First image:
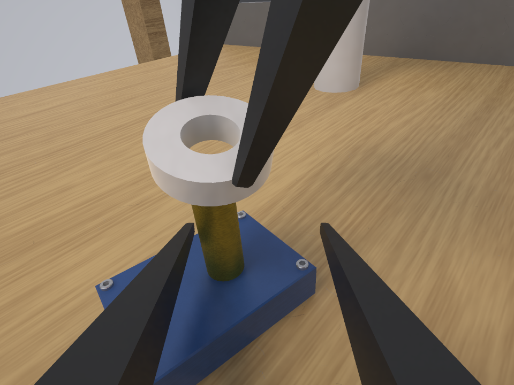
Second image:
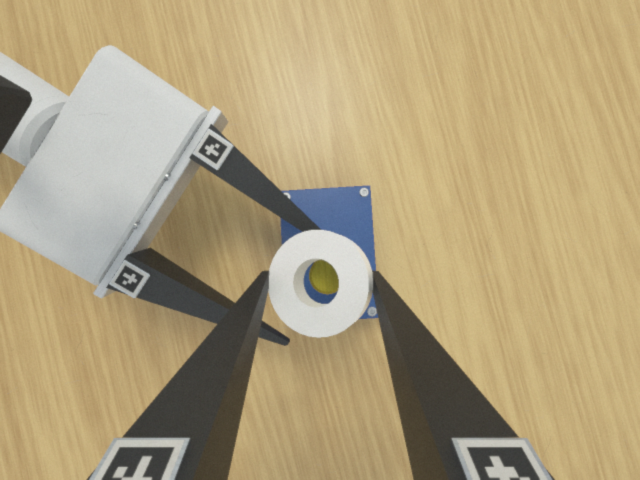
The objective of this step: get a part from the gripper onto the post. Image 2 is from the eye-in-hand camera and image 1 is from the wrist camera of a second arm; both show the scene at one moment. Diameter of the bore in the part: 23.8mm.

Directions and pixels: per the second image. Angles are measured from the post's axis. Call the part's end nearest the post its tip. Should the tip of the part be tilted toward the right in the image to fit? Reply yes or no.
no
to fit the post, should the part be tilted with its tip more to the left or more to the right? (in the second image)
left
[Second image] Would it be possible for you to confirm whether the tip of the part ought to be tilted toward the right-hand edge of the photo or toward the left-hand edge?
It ought to be tilted toward the left-hand edge.
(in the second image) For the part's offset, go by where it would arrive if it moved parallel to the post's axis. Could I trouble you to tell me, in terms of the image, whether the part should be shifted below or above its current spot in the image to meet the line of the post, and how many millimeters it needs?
Above, 2 mm
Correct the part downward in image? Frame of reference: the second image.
No
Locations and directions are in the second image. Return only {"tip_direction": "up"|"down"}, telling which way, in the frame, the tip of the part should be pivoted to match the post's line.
{"tip_direction": "up"}
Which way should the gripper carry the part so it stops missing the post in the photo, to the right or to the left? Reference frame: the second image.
It should carry it to the right.
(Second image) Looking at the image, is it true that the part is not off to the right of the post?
Yes
